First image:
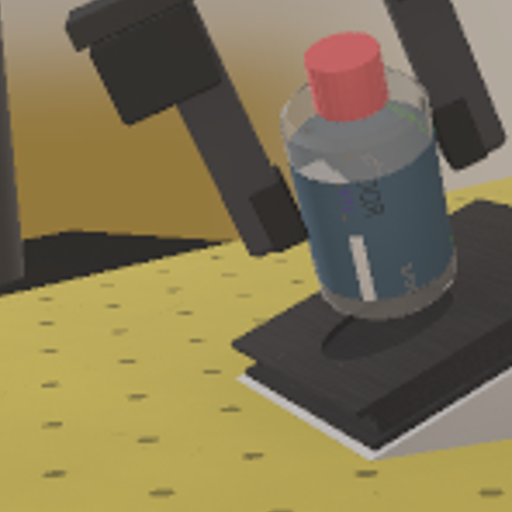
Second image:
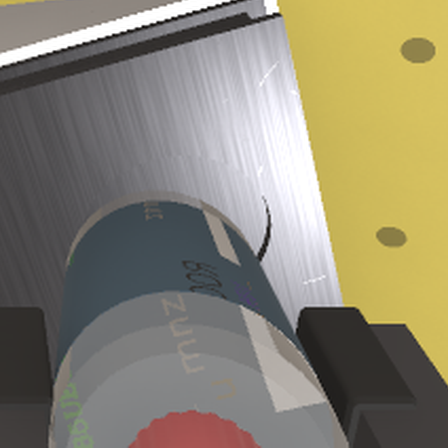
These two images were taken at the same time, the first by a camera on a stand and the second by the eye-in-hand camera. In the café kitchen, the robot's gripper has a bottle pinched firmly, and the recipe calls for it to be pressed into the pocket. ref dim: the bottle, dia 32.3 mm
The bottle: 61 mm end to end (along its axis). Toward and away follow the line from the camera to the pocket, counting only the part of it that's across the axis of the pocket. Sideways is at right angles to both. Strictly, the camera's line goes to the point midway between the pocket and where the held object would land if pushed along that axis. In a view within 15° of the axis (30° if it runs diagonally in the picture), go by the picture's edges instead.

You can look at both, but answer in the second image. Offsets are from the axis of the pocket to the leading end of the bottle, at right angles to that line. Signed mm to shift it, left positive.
-5 mm

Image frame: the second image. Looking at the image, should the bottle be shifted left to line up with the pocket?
No

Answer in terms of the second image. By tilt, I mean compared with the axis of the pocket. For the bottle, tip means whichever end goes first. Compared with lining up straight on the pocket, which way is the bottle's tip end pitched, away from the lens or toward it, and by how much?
Away from the lens, 21°

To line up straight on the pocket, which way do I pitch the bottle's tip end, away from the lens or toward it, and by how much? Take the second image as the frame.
Toward the lens, 21°

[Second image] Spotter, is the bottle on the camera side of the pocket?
No

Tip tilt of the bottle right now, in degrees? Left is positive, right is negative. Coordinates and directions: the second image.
-3°

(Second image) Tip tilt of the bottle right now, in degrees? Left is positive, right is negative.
-3°
